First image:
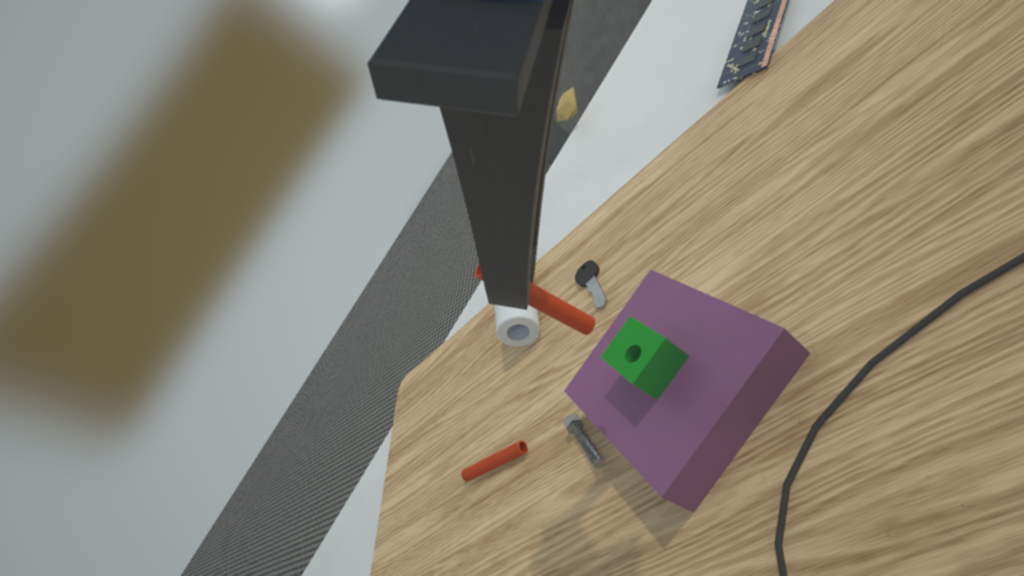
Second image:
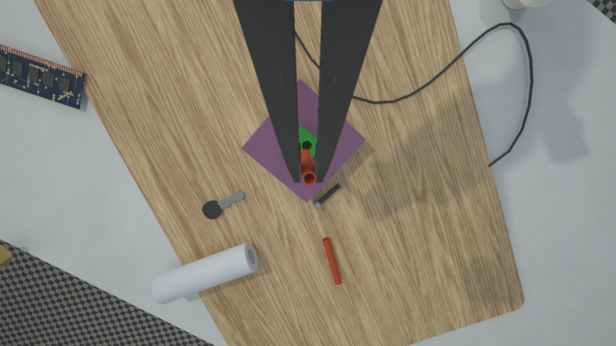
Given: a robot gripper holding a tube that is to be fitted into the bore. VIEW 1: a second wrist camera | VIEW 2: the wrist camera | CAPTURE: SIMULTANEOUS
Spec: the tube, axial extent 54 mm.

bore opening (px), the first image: (632, 353)
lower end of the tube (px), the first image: (588, 325)
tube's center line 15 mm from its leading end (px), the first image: (561, 311)
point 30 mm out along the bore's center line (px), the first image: (587, 322)
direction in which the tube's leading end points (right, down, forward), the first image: [0.78, 0.43, 0.45]
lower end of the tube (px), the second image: (305, 154)
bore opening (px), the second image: (306, 145)
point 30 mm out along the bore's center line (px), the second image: (306, 152)
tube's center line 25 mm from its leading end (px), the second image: (306, 164)
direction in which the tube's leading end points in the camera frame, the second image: [-0.06, -0.30, 0.95]
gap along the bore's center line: 26.4 mm
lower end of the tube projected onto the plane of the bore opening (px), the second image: (305, 148)
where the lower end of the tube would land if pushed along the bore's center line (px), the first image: (627, 352)

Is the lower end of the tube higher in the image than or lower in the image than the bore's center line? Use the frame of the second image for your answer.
lower

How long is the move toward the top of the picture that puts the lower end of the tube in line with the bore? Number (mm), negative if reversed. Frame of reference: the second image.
+2.7

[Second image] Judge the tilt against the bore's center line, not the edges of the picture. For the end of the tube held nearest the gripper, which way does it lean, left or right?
right

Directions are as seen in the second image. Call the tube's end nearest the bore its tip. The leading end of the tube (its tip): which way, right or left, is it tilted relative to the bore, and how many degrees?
Left, 3°

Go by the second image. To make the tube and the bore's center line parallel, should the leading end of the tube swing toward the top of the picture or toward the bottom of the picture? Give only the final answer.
down

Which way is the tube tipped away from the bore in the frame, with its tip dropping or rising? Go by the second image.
rising

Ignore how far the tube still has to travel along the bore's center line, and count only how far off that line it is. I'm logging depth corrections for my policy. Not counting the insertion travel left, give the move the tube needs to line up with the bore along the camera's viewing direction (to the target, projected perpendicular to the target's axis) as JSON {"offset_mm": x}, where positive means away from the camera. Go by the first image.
{"offset_mm": -2.7}
